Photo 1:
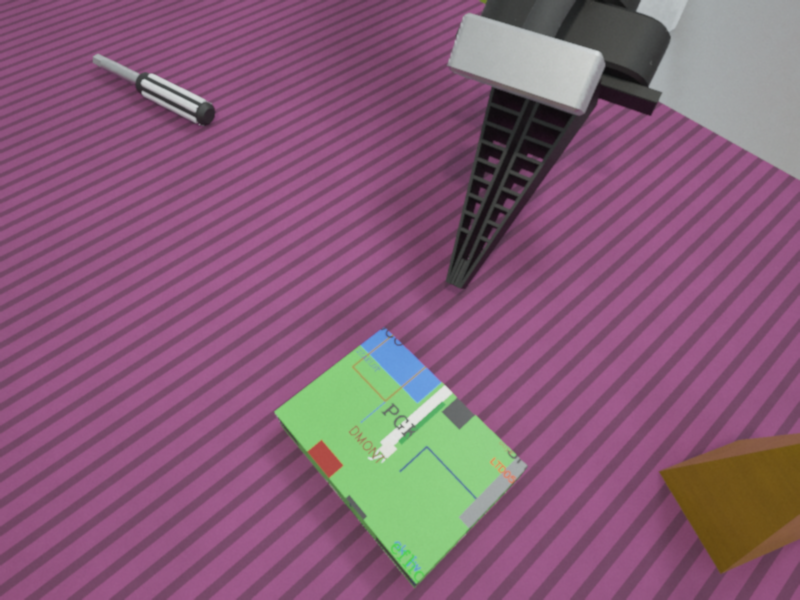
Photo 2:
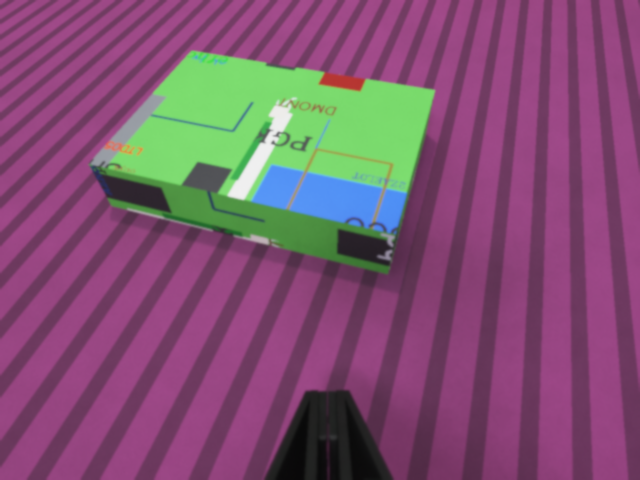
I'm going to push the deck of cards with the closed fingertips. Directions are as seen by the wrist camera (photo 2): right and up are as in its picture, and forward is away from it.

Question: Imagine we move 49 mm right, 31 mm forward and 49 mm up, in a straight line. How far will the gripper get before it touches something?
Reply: All the way
